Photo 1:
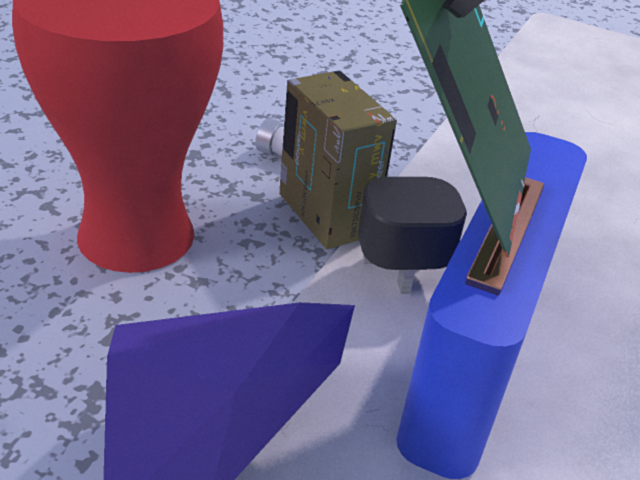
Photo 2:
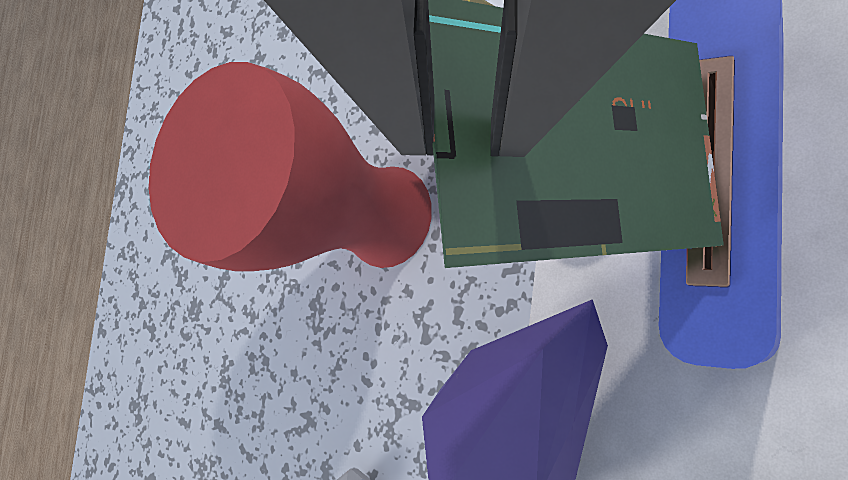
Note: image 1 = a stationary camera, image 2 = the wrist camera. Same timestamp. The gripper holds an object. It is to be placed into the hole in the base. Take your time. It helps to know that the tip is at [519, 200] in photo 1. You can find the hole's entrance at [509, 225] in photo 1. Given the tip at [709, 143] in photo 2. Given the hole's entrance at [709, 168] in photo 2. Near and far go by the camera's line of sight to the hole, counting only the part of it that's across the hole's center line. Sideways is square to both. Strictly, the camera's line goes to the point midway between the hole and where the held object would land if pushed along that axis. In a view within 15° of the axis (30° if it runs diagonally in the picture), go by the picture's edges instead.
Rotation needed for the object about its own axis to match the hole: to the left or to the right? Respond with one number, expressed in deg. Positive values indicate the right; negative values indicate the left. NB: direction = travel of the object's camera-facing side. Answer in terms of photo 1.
-5

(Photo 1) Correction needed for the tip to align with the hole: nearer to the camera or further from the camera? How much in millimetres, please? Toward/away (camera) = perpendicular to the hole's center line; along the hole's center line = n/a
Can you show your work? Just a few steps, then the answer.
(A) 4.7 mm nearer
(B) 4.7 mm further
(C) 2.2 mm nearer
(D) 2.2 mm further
Photo 1: tip at [519, 200], hole at [509, 225]
Photo 2: tip at [709, 143], hole at [709, 168]
Let g be the gap along the axis, d the offset away from photo 1's camera, and s the offset to the right in photo 1
s ≈ 0.8 mm
In photo 1 it looks 8.9 mm out along the axis: 0.82 g + 0.57 d = 8.9
In photo 2 it looks 6.1 mm out along the axis: 0.27 g + 0.91 d - 0.32 s = 6.1
Solving: g = 7.6 mm, d = 4.7 mm
Answer: A
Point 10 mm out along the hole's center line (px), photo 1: [516, 200]
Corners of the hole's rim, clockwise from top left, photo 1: [524, 184], [529, 186], [490, 273], [485, 271]
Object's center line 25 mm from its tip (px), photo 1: [496, 138]
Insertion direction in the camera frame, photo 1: [-0.09, 0.78, 0.63]
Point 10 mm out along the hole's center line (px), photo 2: [705, 159]
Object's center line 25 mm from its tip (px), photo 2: [645, 140]
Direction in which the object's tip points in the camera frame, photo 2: [0.85, -0.04, 0.52]
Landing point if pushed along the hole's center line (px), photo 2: [712, 151]
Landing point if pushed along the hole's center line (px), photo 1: [514, 218]

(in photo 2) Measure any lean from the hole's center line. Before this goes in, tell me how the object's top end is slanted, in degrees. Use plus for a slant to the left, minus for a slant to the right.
+31°

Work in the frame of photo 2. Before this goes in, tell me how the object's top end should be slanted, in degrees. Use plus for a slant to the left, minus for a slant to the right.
-31°
